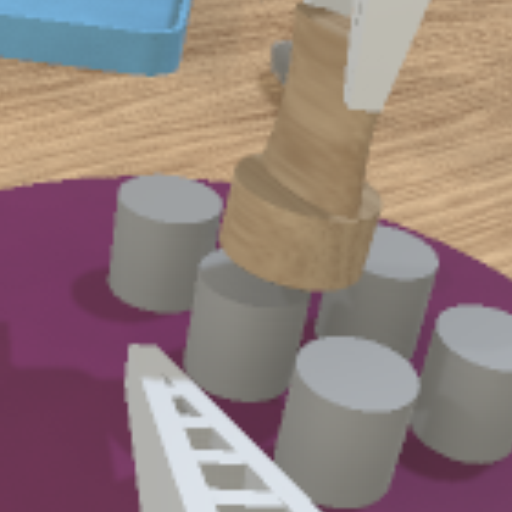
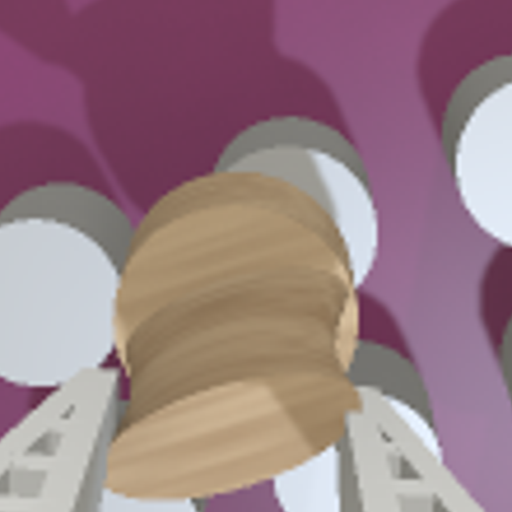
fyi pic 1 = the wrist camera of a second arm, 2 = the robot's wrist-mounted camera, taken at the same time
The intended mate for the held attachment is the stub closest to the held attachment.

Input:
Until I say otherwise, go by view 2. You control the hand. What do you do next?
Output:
Swing the held attachment's back end 4° up in the image, pivoting on its leading end. Shift the held attachment 6 mm right and 4 mm up in the image. Then slide it straight on.
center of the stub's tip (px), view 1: [255, 276]
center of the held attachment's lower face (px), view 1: [291, 253]
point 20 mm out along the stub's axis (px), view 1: [271, 191]
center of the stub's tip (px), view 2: [287, 234]
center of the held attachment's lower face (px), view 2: [238, 281]
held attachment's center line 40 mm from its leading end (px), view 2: [230, 405]
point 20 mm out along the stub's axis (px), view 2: [285, 273]
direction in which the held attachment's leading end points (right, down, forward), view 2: [-0.01, -0.39, 0.92]
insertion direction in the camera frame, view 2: [0.01, -0.32, 0.95]
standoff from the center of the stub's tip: 9 mm
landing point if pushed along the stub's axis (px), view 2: [241, 263]
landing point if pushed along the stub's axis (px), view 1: [283, 292]

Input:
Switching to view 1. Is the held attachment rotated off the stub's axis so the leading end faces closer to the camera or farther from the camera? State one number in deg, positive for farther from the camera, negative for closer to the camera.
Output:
-3

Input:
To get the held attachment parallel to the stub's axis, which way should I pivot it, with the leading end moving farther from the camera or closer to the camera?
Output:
farther

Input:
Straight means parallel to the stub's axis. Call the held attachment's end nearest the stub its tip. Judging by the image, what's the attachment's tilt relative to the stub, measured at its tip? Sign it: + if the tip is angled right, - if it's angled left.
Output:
-3°

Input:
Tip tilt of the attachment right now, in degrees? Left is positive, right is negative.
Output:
+3°

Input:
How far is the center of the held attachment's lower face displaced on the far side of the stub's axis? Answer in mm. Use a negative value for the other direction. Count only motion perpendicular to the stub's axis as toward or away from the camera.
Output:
-4
